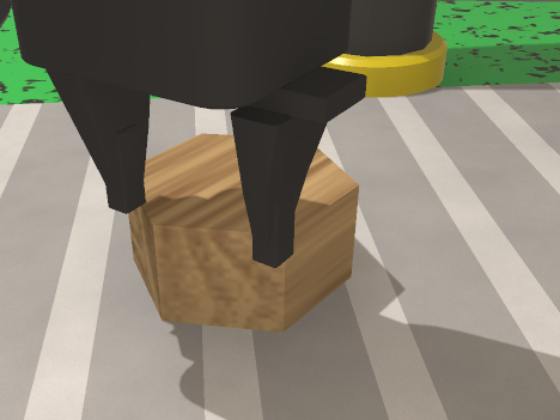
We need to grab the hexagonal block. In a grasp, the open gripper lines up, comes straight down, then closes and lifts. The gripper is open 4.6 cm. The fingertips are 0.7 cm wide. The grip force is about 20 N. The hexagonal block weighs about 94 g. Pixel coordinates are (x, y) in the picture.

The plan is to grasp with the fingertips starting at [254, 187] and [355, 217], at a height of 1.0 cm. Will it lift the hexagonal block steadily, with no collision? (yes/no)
no
